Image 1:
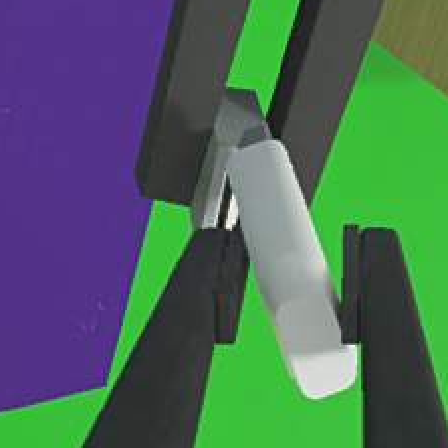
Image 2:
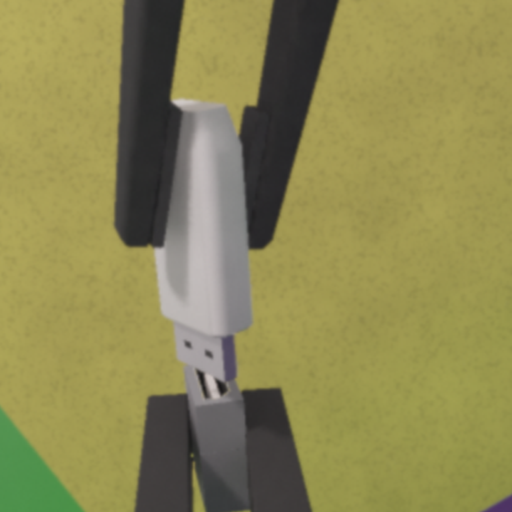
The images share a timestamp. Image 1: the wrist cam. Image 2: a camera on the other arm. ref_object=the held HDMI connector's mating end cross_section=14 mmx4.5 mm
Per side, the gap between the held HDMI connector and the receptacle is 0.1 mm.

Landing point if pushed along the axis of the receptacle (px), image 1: (254, 147)
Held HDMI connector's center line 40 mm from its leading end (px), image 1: (308, 321)
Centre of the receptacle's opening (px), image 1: (236, 202)
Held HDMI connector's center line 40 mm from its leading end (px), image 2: (190, 138)
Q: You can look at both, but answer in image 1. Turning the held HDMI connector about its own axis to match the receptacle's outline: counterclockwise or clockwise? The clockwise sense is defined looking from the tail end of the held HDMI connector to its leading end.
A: Clockwise
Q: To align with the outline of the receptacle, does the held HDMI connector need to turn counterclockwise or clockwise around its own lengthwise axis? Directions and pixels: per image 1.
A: Clockwise
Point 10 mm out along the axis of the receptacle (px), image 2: (207, 333)
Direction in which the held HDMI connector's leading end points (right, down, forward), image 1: [-0.20, -0.35, 0.92]
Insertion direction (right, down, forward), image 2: [0.09, 0.90, 0.43]
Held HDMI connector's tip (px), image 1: (261, 169)
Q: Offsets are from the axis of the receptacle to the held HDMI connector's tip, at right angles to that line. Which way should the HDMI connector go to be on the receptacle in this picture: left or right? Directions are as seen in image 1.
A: left
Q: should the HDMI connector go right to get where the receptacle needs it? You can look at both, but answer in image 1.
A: no
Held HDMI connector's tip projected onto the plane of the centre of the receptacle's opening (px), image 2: (214, 404)
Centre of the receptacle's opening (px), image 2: (212, 381)
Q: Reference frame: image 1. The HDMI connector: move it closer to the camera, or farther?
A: Farther
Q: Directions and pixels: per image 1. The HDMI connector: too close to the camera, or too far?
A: Too close
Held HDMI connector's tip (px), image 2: (210, 367)
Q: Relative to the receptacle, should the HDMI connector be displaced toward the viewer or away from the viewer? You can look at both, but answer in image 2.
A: Away from the viewer
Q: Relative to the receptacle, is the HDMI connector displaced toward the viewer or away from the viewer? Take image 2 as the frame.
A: Toward the viewer
